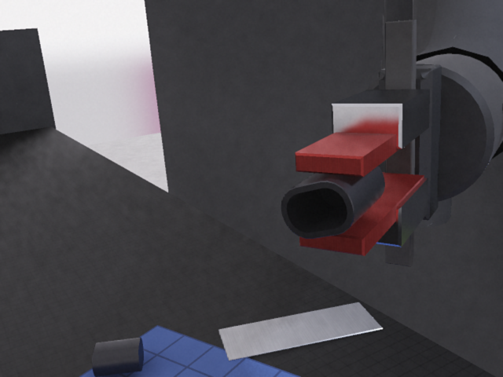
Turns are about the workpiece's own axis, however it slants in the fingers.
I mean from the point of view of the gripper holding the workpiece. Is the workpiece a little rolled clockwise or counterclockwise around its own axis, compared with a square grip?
Clockwise
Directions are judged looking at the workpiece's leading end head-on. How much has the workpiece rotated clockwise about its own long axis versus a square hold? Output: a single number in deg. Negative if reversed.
-17
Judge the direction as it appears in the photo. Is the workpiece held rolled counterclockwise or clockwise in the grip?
Counterclockwise
